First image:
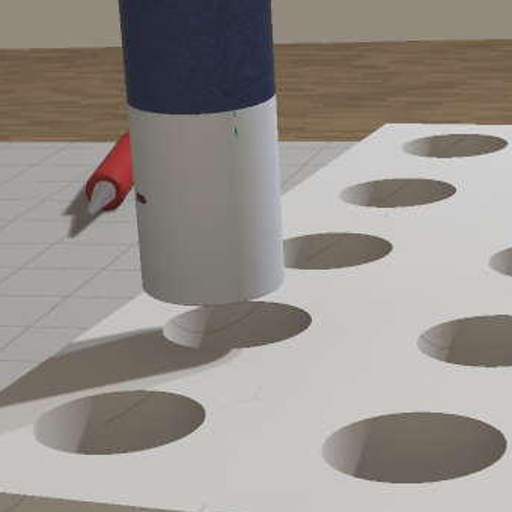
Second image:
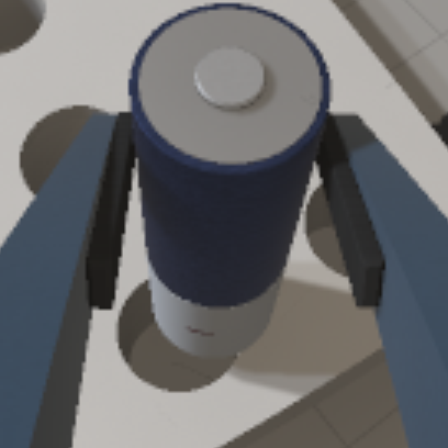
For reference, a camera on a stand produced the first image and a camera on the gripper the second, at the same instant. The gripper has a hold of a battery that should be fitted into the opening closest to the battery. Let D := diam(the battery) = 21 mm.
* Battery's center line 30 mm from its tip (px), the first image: [200, 81]
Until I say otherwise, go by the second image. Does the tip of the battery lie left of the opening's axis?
No
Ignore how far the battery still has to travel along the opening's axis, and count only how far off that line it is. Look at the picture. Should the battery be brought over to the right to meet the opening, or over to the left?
left
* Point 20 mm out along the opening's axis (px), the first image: [227, 196]
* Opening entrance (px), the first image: [237, 324]
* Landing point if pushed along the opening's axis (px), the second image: [212, 313]
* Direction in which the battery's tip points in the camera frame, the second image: [-0.01, 0.50, 0.86]
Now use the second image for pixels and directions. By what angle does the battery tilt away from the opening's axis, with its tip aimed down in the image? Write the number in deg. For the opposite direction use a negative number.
+2.3
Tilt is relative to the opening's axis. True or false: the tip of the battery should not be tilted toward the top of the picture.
False
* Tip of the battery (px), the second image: [213, 300]
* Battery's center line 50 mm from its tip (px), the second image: [223, 170]
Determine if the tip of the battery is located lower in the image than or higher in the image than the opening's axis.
Higher
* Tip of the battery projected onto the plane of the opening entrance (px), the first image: [218, 338]
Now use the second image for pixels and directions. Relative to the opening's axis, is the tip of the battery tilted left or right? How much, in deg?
Left, 0.6 degrees
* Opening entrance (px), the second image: [179, 330]
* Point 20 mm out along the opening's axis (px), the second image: [177, 299]
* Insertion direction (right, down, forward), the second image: [0.00, 0.47, 0.88]
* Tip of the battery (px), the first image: [213, 283]
